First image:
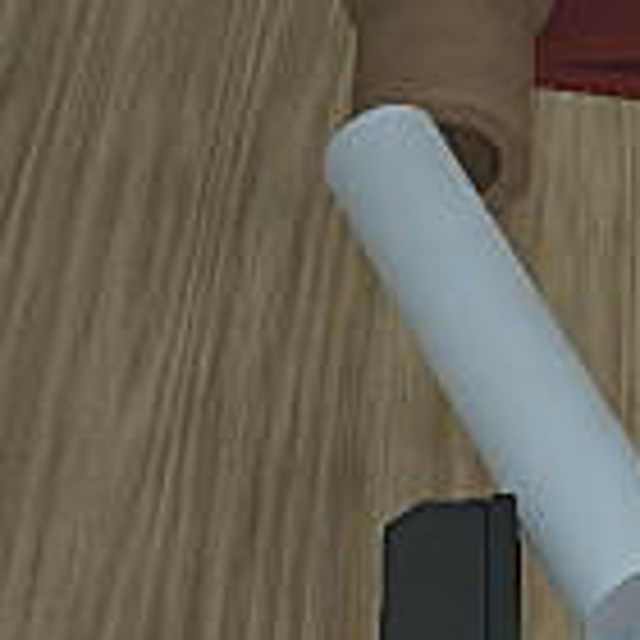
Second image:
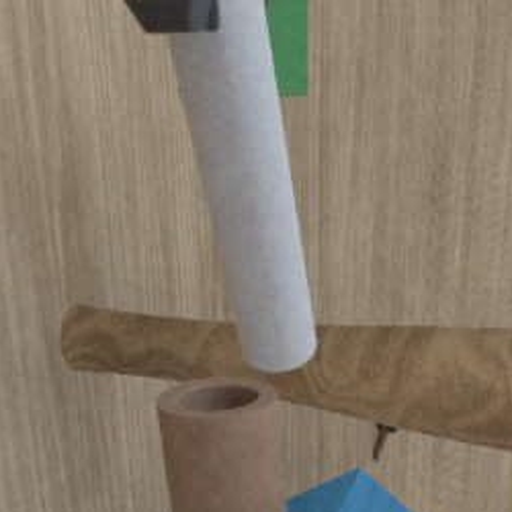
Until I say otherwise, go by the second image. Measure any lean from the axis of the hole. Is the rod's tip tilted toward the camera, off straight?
No.
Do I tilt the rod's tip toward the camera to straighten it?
Yes.
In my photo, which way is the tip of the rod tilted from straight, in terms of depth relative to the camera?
Away from the camera
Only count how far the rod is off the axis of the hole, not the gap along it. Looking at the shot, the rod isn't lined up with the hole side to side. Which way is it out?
Right
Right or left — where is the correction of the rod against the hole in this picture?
Left
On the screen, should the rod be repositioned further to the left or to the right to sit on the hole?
It should be repositioned further to the left.
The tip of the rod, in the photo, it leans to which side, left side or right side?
right
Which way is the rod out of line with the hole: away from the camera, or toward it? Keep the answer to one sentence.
It is out of line away from the camera.
